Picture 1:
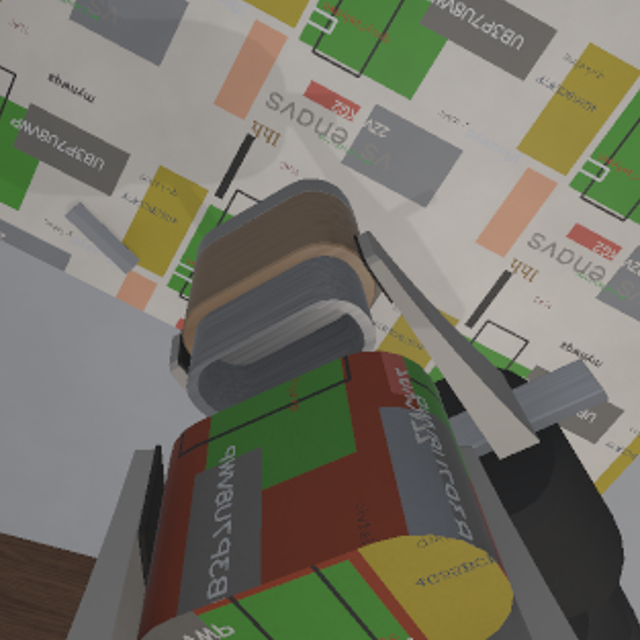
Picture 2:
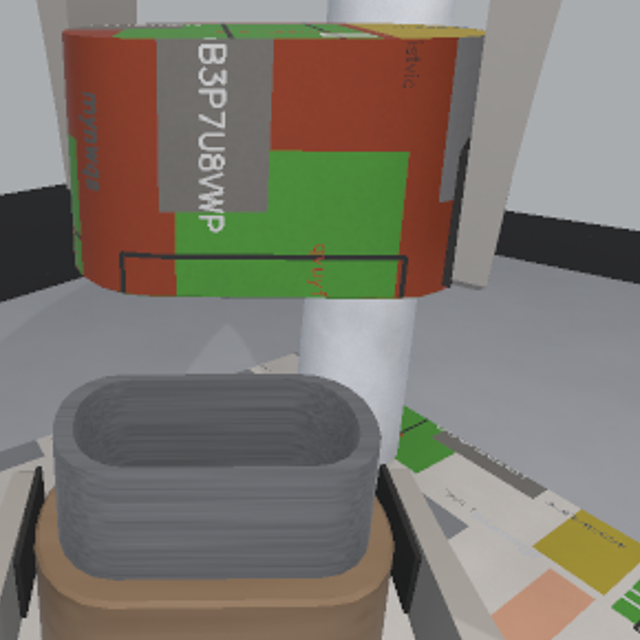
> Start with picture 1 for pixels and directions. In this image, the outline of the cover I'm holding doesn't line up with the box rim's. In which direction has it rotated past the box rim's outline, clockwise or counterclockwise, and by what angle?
Clockwise, 2°.
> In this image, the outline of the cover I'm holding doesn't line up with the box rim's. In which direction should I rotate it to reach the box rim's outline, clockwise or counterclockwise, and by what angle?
Counterclockwise, 2°.
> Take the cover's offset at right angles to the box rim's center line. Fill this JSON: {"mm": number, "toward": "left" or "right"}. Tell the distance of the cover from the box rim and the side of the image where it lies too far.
{"mm": 4, "toward": "right"}
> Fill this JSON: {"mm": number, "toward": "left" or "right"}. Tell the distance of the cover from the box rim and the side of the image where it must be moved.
{"mm": 4, "toward": "left"}
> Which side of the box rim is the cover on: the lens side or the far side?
the lens side
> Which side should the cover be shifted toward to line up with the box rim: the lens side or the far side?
the far side
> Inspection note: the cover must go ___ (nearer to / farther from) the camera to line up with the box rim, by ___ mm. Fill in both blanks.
Farther from, 6 mm
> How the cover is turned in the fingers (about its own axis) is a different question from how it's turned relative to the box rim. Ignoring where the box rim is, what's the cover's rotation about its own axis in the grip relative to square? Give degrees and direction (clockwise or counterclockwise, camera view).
30° counterclockwise
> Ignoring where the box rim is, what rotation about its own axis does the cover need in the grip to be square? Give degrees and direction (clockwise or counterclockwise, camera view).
30° clockwise
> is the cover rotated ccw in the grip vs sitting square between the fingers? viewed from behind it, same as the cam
yes
